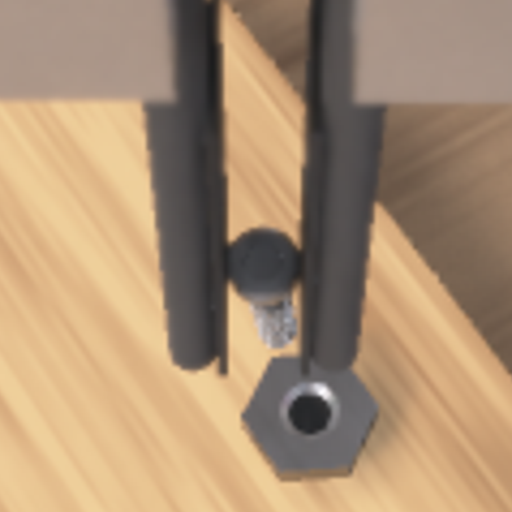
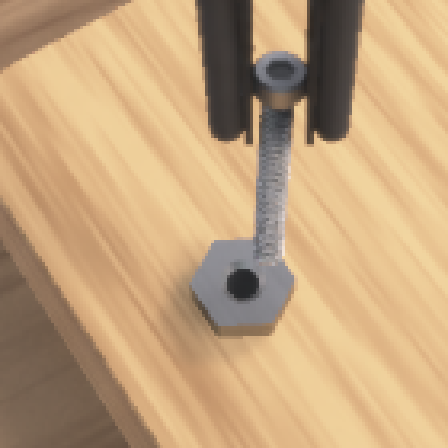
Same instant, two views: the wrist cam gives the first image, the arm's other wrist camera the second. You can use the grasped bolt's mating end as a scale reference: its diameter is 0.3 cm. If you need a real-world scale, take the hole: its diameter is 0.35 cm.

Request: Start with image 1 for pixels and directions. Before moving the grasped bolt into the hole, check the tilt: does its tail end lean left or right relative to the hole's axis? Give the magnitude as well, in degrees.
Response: Left, 1°
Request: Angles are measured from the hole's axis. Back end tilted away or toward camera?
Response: toward
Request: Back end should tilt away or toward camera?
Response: away
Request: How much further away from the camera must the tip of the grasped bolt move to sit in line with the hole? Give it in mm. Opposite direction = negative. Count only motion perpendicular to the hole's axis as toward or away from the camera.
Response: -2.7
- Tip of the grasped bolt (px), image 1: (278, 329)
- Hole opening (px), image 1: (309, 411)
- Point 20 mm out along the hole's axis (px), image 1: (308, 333)
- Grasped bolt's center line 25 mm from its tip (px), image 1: (264, 268)
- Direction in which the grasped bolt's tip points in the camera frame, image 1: [0.04, 0.19, 0.98]
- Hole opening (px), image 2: (242, 281)
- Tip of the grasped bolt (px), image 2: (267, 253)
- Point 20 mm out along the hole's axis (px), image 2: (244, 195)
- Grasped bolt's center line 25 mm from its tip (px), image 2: (279, 84)
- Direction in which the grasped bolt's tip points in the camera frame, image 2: [-0.05, 0.66, 0.75]
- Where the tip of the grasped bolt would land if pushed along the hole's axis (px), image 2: (264, 305)
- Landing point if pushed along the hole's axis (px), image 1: (281, 380)
